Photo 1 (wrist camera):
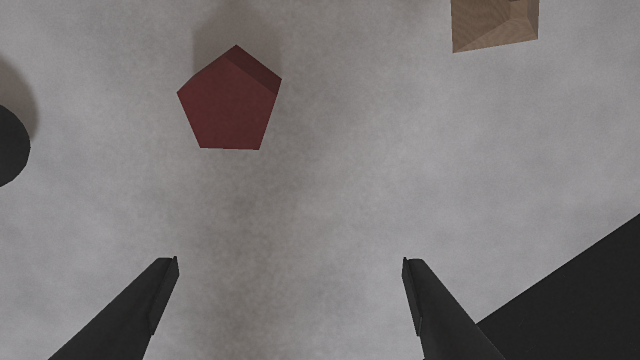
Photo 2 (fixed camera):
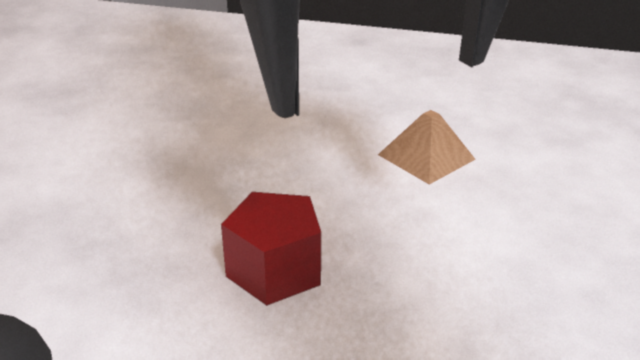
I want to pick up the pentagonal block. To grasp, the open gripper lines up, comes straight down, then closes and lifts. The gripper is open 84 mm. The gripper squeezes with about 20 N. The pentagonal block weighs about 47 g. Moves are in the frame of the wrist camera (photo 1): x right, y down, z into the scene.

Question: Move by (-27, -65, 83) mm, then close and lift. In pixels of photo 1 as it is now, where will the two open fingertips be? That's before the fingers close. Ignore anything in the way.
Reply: (174, 120) and (326, 121)

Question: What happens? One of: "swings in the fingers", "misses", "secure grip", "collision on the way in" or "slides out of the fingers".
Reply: secure grip

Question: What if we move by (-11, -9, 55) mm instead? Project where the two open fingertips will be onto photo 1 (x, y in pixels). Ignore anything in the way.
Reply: (190, 226) and (361, 227)

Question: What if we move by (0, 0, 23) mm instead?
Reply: (194, 255) and (392, 256)

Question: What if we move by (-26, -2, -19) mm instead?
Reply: (83, 268) and (335, 269)

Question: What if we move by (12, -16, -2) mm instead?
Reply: (207, 222) and (434, 223)

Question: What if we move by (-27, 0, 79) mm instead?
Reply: (173, 238) and (327, 239)

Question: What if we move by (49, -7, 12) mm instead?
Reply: (309, 243) and (518, 244)
